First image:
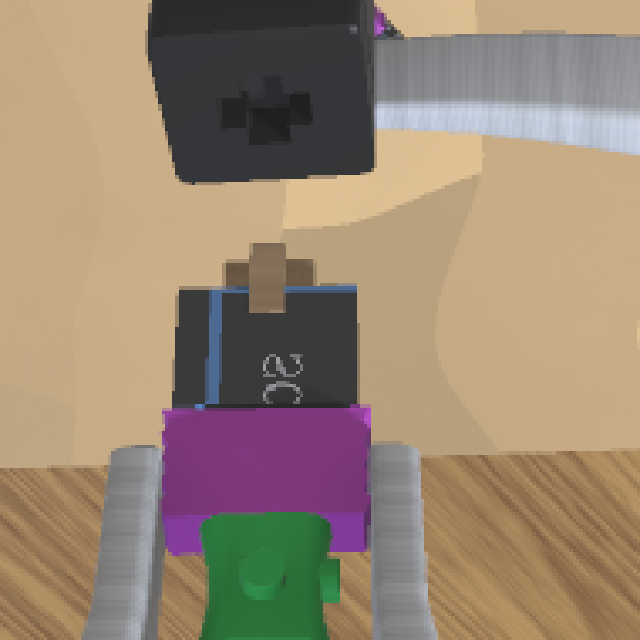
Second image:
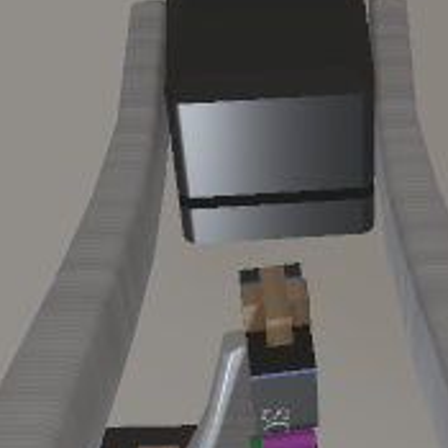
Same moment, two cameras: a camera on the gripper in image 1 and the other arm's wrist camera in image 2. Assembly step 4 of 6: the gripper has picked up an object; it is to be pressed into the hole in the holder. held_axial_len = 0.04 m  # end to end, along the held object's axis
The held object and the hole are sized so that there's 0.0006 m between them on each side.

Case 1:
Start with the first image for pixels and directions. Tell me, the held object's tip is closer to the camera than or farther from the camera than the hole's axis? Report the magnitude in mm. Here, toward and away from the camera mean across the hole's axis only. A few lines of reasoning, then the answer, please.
The first image: leading end at (270, 270), hole at (264, 111)
The second image: leading end at (274, 291), hole at (275, 166)
Let g be the gap along the axis, d the offset away from the first image's camera, and s the offset to the right in the first image
s ≈ 1.2 mm
In the first image it looks 14.4 mm out along the axis: 0.71 g + 0.7 d = 14.4
In the second image it looks -1.1 mm across the axis (right is positive): 0.99 d + 0.15 s = -1.1
Solving: g = 21.6 mm, d = -1.3 mm
=> closer, 1.3 mm
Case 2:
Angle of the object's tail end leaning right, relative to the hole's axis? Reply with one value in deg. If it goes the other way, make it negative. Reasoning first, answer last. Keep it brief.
Leading end at (270, 270)
30 mm back along its center line: (266, 551)
If it were straight, that would be at (258, 551)
The difference has a component of 7.3 px right
At about 12.16 px/mm, that's 7.3 / 12.16 = 0.6 mm
Its tail end leans asin(0.6 / 30) = 1° that way, so its leading end points left
=> 1
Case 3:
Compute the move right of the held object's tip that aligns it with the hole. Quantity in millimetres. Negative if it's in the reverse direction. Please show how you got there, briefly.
Leading end at (270, 270), hole at (264, 111)
Gap along the axis ≈ 21.5 mm
Pushed straight in, it lands at (277, 102)
Its miss has a component of 12.1 px right
Scale that way ≈ 10.1 px/mm
Offset = 12.1 / 10.1 = 1.2 mm
=> -1.2
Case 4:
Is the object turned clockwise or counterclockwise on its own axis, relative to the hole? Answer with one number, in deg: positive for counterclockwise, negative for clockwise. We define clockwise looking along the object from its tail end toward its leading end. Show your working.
Across its leading end, its midline runs from (227, 271) to (312, 269)
Matched to the hole, that would run from (228, 273) to (312, 267)
So it's rolled about 4° clockwise
=> -4
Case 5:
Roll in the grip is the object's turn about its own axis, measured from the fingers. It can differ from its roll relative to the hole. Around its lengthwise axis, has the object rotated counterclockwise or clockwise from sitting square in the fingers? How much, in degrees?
counterclockwise, 1 degree
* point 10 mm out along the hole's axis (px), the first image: (261, 186)
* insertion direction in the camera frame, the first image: [0.03, -0.81, 0.58]
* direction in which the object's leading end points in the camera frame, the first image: [0.01, -0.81, 0.58]
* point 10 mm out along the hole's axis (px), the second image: (279, 222)
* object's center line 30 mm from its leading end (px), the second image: (284, 428)
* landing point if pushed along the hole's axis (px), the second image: (266, 176)
